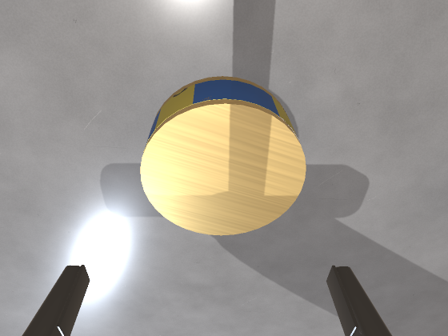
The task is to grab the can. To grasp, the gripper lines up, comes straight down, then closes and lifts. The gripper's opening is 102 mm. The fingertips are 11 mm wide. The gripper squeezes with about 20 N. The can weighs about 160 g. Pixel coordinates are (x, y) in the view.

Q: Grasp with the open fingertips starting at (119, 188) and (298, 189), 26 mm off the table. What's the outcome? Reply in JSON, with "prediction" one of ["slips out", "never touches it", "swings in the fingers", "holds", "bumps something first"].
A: {"prediction": "holds"}
